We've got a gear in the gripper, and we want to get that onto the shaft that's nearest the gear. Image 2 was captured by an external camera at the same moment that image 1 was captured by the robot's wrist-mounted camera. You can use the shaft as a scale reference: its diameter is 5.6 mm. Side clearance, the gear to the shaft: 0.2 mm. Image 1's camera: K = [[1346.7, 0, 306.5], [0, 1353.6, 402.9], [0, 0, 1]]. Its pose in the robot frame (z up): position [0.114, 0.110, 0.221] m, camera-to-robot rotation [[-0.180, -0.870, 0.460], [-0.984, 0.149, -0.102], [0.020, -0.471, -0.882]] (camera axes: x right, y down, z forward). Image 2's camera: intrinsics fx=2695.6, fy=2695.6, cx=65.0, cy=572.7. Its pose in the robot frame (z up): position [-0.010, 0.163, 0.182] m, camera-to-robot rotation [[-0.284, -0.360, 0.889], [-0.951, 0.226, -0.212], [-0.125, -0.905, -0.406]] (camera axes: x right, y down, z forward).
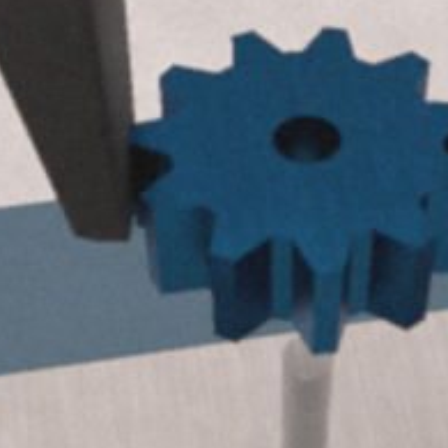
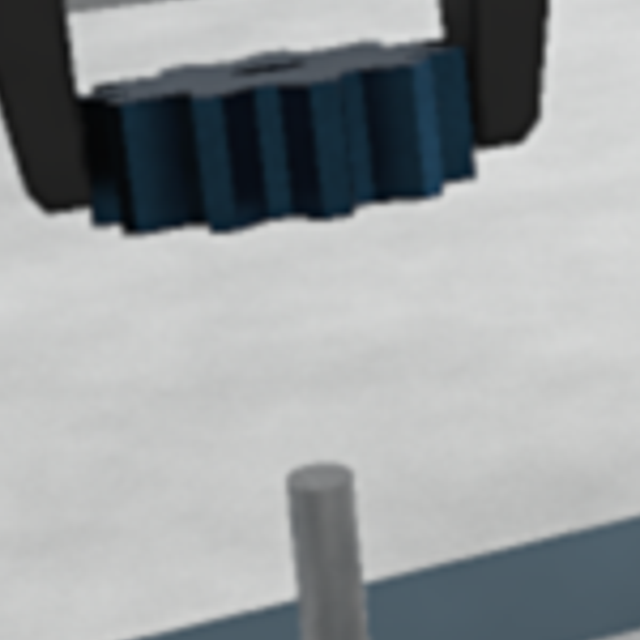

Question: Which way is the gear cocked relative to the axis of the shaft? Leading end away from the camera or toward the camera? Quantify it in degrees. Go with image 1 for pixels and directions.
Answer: Toward, 9°
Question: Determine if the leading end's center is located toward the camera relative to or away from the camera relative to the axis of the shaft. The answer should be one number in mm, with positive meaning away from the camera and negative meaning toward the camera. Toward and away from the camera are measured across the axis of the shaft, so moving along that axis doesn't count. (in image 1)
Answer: 0.2
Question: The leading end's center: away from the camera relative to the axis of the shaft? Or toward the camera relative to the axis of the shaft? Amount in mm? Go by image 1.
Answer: Away, 0.2 mm
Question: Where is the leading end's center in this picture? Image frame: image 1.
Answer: (304, 224)
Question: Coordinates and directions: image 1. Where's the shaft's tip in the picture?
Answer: (307, 357)
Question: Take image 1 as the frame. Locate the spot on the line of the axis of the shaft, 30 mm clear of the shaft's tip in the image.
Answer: (314, 183)
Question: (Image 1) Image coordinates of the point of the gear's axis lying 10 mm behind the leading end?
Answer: (307, 140)
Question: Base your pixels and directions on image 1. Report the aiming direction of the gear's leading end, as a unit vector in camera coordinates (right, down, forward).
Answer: [-0.02, 0.60, 0.80]
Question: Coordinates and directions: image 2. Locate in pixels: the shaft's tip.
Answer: (319, 476)
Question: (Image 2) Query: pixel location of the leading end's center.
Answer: (283, 198)
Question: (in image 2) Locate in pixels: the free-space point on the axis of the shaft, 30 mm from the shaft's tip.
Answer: (285, 120)
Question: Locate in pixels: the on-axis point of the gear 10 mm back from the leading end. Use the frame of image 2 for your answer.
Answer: (267, 71)
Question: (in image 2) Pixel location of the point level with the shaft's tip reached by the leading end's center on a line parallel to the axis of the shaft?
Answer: (309, 476)
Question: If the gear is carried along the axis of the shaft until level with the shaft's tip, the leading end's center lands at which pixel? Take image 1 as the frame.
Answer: (300, 356)
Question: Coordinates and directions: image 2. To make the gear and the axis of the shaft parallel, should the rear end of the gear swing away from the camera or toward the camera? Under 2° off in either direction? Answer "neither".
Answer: Toward
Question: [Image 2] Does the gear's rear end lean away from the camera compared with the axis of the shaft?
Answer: Yes
